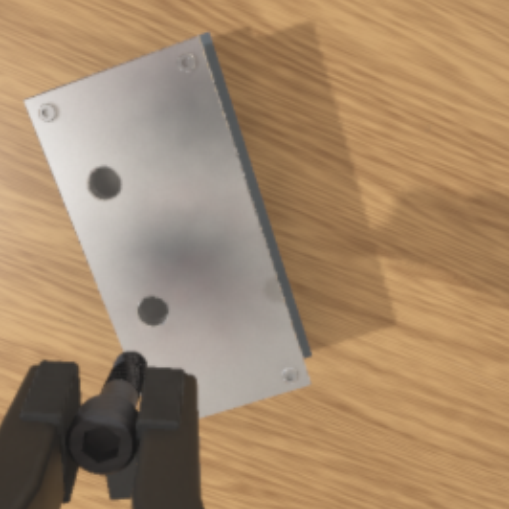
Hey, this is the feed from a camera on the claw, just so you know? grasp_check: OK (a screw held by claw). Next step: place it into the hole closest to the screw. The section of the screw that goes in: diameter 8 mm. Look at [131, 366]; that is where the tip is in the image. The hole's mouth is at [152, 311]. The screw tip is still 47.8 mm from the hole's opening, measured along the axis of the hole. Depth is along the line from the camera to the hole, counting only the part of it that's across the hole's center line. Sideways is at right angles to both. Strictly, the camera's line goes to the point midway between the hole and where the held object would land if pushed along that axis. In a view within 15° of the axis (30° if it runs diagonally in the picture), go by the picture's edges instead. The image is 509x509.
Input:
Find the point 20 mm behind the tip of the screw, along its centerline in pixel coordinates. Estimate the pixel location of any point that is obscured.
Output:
[118, 398]
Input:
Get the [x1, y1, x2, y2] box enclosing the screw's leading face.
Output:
[114, 350, 148, 381]
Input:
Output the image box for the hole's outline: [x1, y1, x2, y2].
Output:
[137, 297, 168, 326]
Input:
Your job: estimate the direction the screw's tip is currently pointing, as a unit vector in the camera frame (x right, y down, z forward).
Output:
[0.01, -0.23, 0.97]
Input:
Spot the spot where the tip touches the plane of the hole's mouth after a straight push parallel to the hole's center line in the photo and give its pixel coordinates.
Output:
[153, 306]
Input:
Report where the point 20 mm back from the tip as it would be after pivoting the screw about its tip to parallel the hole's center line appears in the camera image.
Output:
[118, 403]
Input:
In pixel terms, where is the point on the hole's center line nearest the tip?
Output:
[131, 372]
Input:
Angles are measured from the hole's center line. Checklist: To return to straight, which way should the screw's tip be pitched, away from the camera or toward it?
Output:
The tip should be pitched 3° toward the camera.
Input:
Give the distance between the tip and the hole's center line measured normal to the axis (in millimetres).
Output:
1.6
